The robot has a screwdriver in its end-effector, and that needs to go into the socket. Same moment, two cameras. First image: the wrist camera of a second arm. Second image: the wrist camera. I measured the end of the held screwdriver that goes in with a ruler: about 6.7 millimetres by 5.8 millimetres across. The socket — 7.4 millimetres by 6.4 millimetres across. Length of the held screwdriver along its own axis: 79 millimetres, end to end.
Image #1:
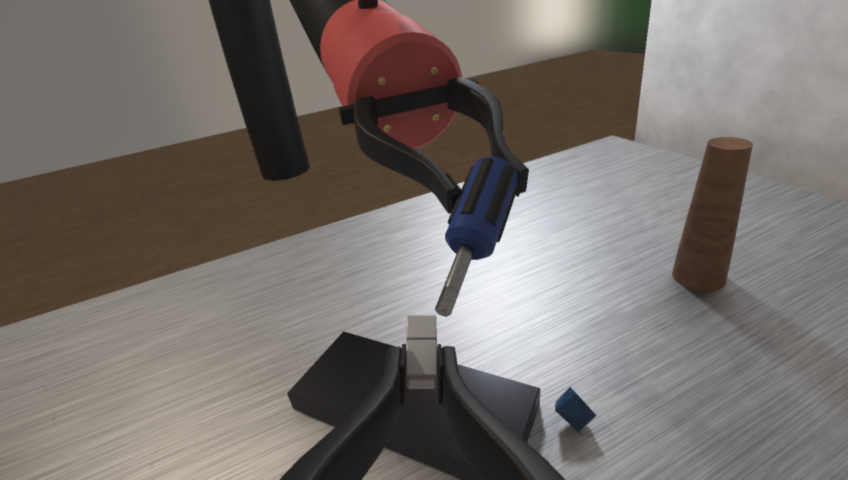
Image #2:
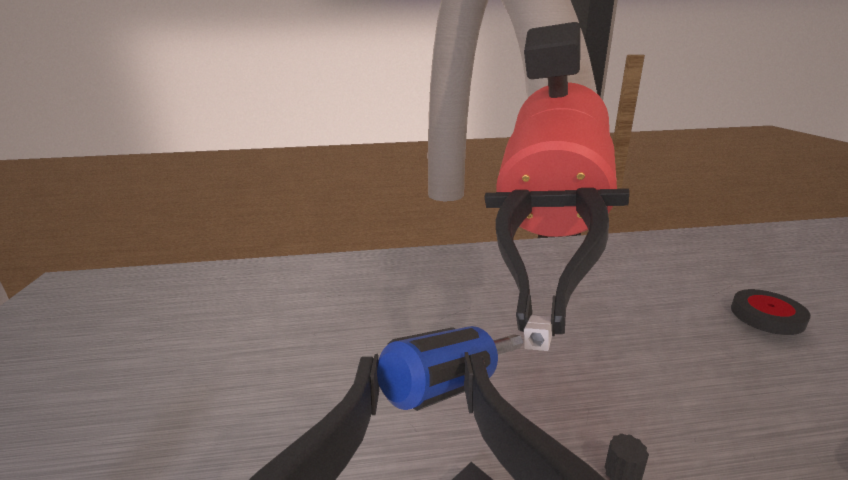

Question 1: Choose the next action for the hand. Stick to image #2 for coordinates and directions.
Tilt the screwdriver's back end 22 degrees to the right, pivoting on its tip. Shift the screwdriver 7 mm to the right and 3 mm toward the viewer. Then guide it straight in.
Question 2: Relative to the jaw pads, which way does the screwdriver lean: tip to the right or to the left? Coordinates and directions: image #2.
Right
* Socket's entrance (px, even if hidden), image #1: (421, 322)
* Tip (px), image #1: (442, 313)
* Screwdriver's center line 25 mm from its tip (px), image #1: (462, 260)
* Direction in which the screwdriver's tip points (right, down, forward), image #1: [-0.35, 0.77, -0.53]
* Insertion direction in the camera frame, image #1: [0.00, 0.75, -0.66]
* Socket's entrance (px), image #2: (536, 339)
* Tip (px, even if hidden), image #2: (517, 341)
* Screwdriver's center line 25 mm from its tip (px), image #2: (487, 350)
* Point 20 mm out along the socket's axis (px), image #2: (531, 354)
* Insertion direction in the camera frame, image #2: [0.35, -0.10, 0.93]
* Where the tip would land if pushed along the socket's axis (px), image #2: (518, 338)
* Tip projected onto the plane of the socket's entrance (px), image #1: (442, 322)
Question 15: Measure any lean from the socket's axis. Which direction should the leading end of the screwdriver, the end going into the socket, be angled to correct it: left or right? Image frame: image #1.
right
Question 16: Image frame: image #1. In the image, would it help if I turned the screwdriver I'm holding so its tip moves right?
Yes
